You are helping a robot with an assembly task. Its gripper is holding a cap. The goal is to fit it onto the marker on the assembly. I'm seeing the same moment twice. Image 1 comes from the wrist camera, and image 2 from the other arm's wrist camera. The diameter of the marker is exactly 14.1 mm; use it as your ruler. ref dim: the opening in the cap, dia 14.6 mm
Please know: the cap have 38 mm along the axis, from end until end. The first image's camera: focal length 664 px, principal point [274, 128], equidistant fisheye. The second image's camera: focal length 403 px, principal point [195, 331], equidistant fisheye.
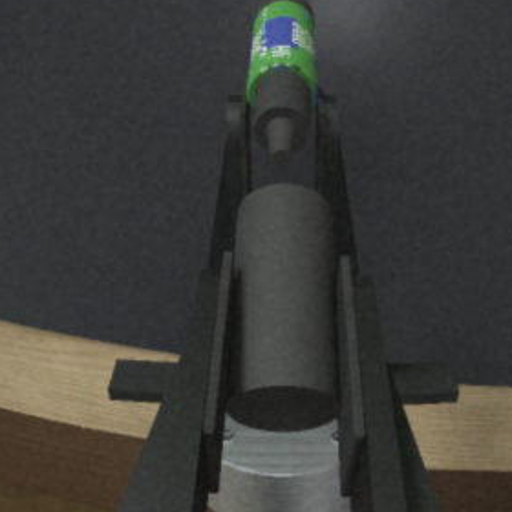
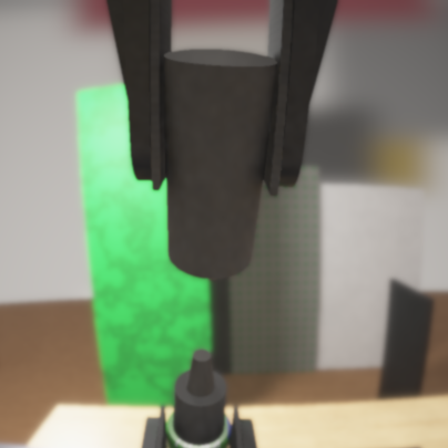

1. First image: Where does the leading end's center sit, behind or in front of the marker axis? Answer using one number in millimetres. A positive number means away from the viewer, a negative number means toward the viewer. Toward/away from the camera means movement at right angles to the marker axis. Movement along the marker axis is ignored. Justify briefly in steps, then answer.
The first image: leading end at [284, 214], marker at [281, 157]
The second image: leading end at [209, 252], marker at [201, 354]
Let g be the gap along the axis, d the offset away from the first image's camera, and s the offset to the right in the first image
s ≈ 0.8 mm
In the first image it looks 10.2 mm out along the axis: 0.58 g + 0.81 d = 10.2
In the second image it looks 20.0 mm out along the axis: 0.73 g - 0.69 d + 0.01 s = 20.0
Solving: g = 23.4 mm, d = -4.2 mm
Answer: -4.2

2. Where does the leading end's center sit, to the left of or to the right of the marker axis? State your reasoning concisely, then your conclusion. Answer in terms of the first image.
Leading end at [284, 214], marker at [281, 157]
Gap along the axis ≈ 23.5 mm
Pushed straight on, it lands at [285, 141]
Its miss has a component of 3.7 px to the right
Scale that way ≈ 4.78 px/mm
Offset = 3.7 / 4.78 = 0.8 mm
Answer: Right

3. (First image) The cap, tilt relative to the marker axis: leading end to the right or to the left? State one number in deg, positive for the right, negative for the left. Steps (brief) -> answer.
Leading end at [284, 214]
30 mm back along its center line: [283, 363]
If it were straight, that would be at [282, 347]
The difference has a component of 1.9 px to the right
At about 6.77 px/mm, that's 1.9 / 6.77 = 0.3 mm
Its tail end leans asin(0.3 / 30) = 1° that way, so its leading end points to the left
Answer: -1

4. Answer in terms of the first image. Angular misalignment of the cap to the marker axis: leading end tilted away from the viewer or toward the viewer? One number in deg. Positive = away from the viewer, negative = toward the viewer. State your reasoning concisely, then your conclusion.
Leading end at [284, 214]
30 mm back along its center line: [283, 363]
If it were straight, that would be at [282, 347]
The difference has a component of 17.9 px away from the viewer
At about 4.04 px/mm, that's 17.9 / 4.04 = 4.4 mm
Its tail end leans asin(4.4 / 30) = 8° that way, so its leading end points toward the viewer
Answer: -8
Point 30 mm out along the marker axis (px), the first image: [279, 257]
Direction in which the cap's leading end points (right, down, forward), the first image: [0.01, -0.66, 0.75]
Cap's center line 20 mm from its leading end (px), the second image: [215, 159]
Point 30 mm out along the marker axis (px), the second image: [206, 232]
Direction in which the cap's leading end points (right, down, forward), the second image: [-0.03, 0.66, 0.75]
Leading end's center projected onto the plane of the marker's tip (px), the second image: [205, 342]
